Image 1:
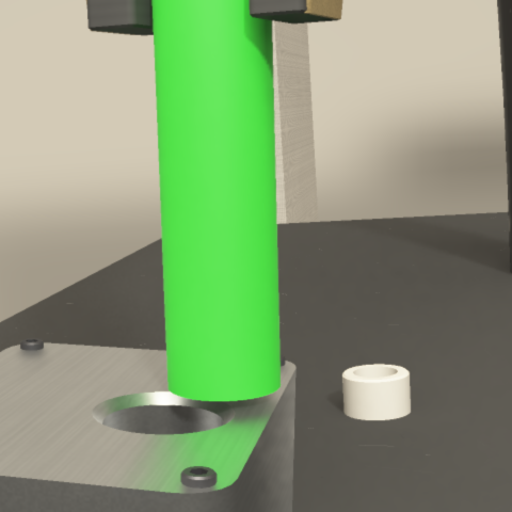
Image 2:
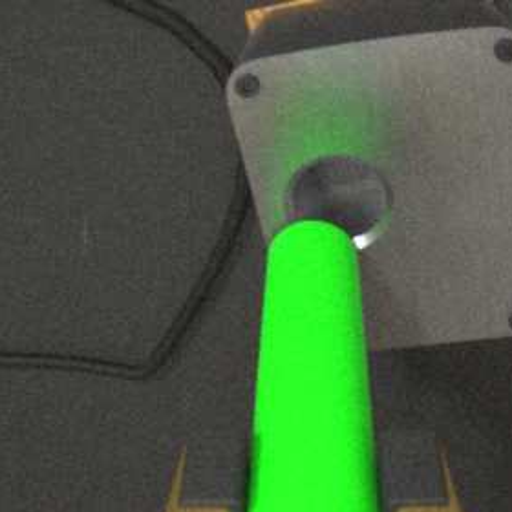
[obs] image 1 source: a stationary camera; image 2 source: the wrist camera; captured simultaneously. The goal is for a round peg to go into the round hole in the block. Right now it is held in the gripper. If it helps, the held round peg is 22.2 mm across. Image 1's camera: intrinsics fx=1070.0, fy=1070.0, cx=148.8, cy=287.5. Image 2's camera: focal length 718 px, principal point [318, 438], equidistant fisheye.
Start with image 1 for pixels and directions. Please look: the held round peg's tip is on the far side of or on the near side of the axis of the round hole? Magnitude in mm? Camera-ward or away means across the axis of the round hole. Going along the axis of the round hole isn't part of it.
11.0 mm to the far side
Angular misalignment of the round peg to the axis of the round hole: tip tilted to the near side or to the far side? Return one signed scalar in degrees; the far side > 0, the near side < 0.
-1.0
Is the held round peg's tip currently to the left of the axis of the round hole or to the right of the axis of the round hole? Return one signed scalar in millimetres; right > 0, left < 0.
+11.6
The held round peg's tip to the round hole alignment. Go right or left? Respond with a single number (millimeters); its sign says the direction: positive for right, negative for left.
-11.6
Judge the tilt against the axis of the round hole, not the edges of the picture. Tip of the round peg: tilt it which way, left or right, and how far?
2.5° to the left
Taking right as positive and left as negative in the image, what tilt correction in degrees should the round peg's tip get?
-2.5°
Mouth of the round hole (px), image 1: [163, 411]
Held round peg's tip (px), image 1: [224, 385]
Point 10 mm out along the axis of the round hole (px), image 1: [163, 360]
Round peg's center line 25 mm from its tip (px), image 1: [220, 260]
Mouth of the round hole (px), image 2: [338, 204]
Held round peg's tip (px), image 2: [312, 259]
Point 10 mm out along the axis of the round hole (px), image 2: [338, 224]
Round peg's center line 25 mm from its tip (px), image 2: [312, 319]
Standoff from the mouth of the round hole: 2.1 mm
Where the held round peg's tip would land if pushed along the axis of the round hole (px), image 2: [312, 255]
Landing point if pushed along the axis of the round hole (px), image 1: [223, 396]
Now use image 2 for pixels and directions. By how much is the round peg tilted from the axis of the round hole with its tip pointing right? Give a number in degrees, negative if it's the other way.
-2.7
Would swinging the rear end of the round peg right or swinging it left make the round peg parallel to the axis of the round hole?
Left
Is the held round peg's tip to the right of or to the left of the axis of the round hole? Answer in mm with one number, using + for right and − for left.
-5.6
